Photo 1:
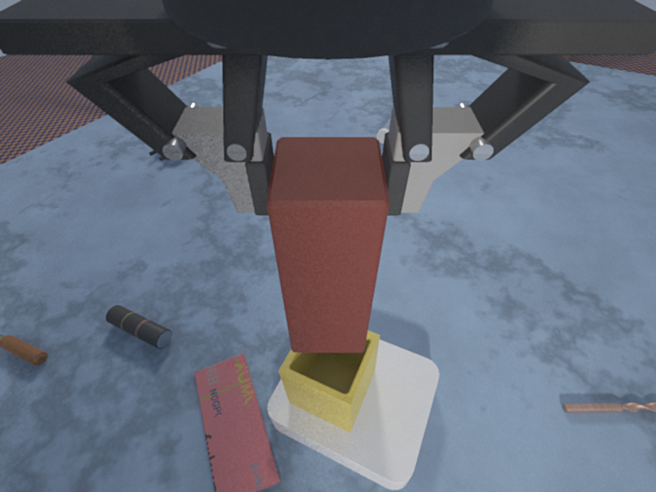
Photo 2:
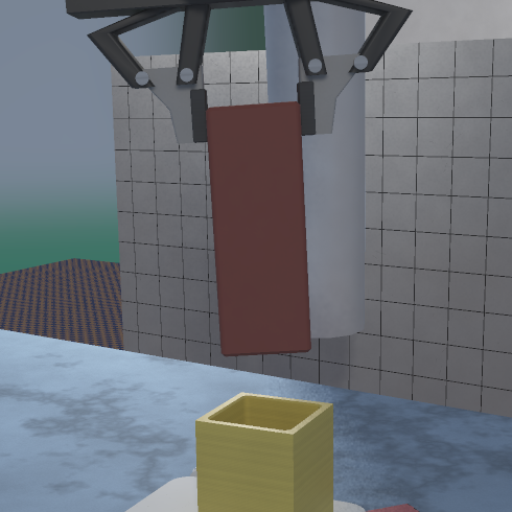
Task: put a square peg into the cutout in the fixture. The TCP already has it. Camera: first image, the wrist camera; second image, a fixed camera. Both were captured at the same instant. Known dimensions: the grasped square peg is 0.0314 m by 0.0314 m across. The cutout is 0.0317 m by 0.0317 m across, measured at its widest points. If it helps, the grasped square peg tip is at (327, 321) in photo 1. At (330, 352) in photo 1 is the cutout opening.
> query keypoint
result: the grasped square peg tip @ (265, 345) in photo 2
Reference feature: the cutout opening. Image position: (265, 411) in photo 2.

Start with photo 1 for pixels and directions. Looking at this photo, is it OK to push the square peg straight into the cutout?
Not yet. Tilt the square peg's upper end 2° to the left, pivoting on its tip. Turn it 25° clockwise, as seen from its upper end. Shift the square peg 2.5 mm nearer to the camera. Then slide it straight in.
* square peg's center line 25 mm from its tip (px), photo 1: (327, 289)
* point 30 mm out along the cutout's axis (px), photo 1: (328, 321)
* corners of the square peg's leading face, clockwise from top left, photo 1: (297, 294), (358, 294), (361, 351), (294, 351)
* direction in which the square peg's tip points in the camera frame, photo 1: [0.00, 0.66, 0.75]
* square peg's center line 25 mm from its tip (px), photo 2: (262, 276)
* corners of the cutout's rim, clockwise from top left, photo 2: (207, 419), (245, 395), (321, 405), (288, 430)
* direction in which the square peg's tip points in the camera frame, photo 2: [0.07, 0.98, 0.21]
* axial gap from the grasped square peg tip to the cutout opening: 26.0 mm
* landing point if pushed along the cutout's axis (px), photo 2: (266, 414)
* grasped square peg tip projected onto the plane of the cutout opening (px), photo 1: (330, 347)
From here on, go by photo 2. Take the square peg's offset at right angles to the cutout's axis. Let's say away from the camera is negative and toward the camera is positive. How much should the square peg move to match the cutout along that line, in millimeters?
-2.5 mm
